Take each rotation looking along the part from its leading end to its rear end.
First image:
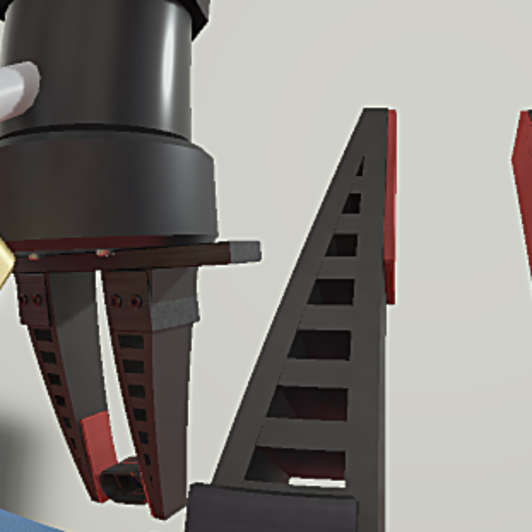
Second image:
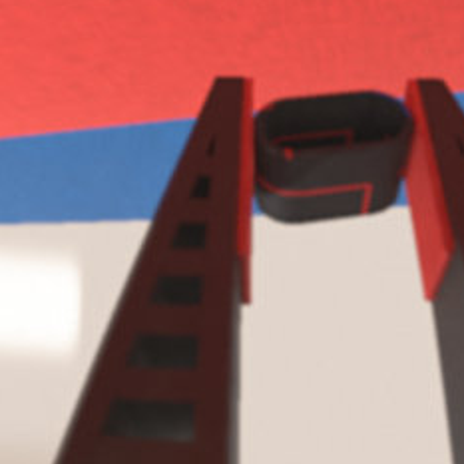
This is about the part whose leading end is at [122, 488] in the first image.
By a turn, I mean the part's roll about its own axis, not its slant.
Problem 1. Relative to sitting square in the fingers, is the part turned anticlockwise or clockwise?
anticlockwise
